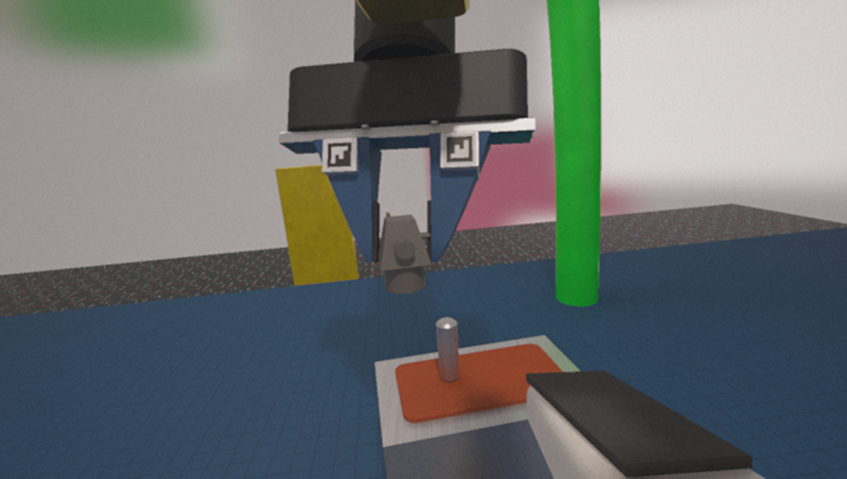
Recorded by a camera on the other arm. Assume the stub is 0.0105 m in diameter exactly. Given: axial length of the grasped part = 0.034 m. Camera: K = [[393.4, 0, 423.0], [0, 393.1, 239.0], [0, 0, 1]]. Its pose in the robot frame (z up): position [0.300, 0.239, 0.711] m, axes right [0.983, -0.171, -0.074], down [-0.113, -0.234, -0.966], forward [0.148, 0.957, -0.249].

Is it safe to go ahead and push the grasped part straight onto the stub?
Not yet. Move the grasped part 18.8 mm right and 3.3 mm closer to the camera. Then slide it straight on.
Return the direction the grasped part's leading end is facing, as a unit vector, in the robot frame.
[0.00, 0.00, -1.00]
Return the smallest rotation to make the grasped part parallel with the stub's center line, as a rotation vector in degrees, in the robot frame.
[0, 0, 0]
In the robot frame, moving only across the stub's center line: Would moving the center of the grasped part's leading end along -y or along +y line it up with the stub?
-y
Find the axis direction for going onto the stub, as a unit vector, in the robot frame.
[0.00, 0.00, -1.00]
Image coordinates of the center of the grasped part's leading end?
x=405, y=286
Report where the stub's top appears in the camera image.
x=446, y=321
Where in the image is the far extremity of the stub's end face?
x=445, y=317
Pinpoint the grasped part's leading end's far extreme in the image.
x=405, y=279
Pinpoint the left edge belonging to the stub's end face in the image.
x=438, y=321
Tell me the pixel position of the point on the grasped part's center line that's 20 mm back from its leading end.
x=402, y=247
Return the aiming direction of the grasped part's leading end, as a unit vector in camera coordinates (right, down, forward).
[0.07, 0.97, 0.25]
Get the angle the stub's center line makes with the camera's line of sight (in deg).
64
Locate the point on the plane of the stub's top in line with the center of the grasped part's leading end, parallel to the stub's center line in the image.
x=408, y=321
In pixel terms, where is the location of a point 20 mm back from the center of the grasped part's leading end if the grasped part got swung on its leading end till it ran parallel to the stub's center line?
x=402, y=247
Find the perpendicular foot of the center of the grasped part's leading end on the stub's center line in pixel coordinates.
x=444, y=285
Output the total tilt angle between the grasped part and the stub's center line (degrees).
0
